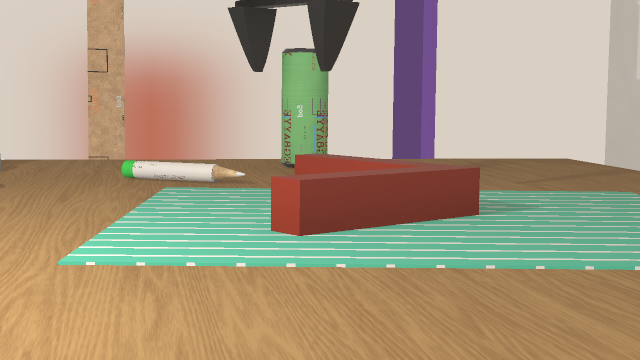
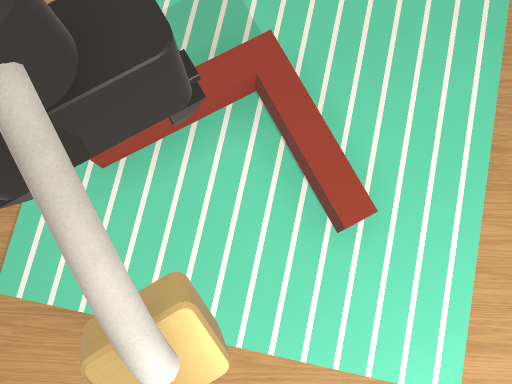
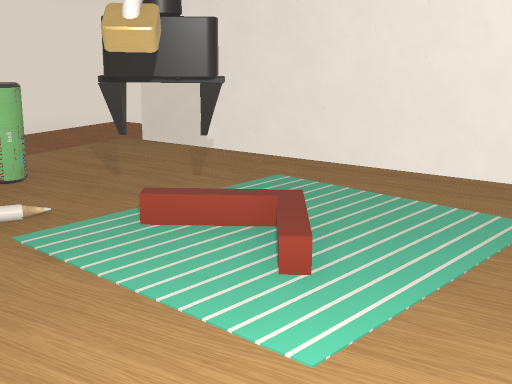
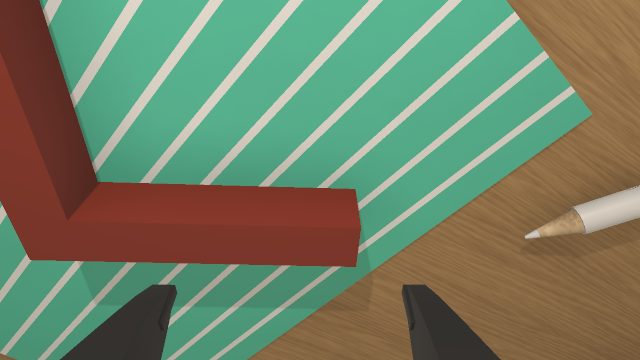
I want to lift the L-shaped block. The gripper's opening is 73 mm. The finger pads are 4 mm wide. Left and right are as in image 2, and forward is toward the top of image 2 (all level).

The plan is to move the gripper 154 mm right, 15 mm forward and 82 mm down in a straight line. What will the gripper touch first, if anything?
Nothing
